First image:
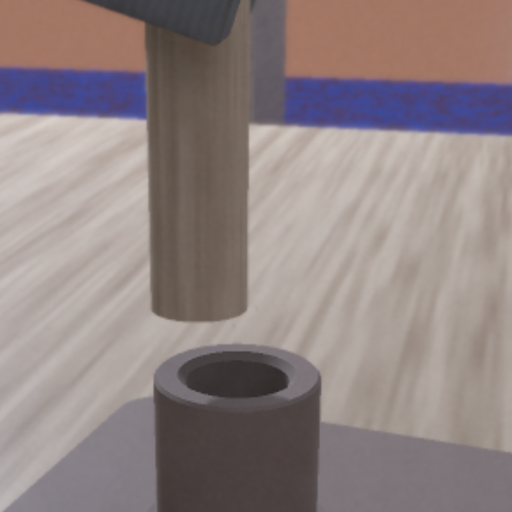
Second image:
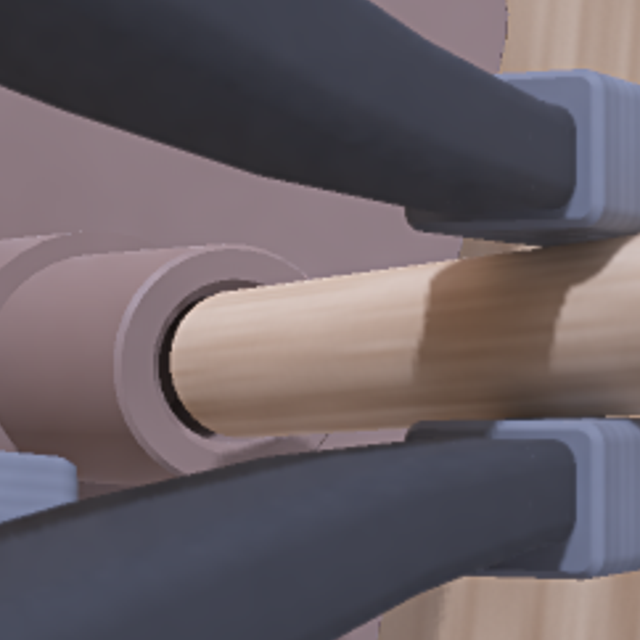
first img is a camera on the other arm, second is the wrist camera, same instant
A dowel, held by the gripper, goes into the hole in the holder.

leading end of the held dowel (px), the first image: (199, 307)
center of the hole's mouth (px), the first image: (237, 373)
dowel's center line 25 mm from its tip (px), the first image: (197, 86)
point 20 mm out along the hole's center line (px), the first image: (237, 207)
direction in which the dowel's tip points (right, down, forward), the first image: [0.00, 0.94, 0.34]
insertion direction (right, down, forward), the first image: [0.01, 0.93, 0.38]
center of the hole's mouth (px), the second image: (239, 367)
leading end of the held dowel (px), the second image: (242, 364)
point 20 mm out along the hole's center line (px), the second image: (391, 365)
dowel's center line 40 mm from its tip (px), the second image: (595, 329)
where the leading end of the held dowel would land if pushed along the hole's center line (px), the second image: (185, 365)
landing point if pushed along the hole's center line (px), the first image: (199, 371)
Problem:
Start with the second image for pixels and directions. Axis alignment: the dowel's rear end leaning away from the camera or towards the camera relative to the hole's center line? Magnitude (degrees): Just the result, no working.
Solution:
0°
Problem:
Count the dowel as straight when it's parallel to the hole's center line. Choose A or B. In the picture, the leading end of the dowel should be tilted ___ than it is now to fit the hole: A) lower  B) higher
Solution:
B
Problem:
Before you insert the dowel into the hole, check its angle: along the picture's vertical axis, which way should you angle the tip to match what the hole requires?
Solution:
Up
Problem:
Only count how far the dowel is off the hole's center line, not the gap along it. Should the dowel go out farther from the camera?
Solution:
Yes
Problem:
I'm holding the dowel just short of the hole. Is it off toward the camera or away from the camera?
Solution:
It's off toward the camera.
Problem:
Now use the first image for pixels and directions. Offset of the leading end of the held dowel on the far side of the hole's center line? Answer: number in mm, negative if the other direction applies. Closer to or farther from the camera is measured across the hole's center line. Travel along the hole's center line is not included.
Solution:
0.7
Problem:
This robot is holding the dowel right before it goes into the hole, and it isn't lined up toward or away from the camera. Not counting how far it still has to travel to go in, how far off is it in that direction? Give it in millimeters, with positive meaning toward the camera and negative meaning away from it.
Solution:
-0.7 mm
